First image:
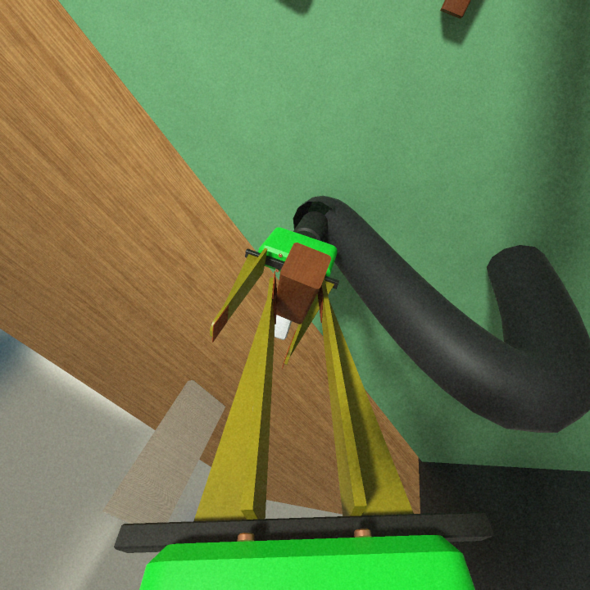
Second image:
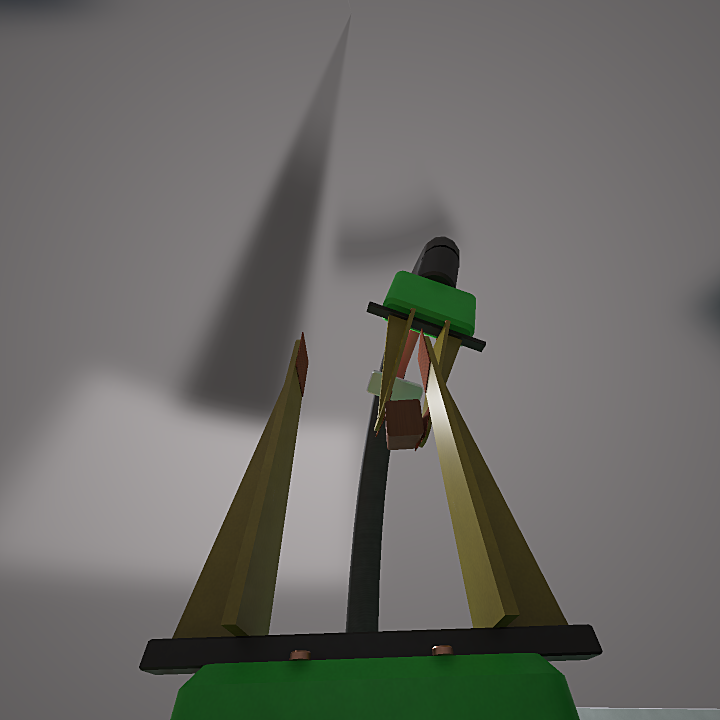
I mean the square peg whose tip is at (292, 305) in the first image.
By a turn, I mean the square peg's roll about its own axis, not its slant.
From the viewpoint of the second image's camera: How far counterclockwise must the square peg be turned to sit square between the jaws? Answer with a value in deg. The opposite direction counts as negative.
-22
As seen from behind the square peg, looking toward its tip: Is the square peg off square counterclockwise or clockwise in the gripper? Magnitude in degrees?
clockwise, 22°
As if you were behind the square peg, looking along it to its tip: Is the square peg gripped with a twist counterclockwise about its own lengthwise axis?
no
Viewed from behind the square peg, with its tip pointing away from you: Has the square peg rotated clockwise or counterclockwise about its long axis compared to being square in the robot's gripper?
clockwise
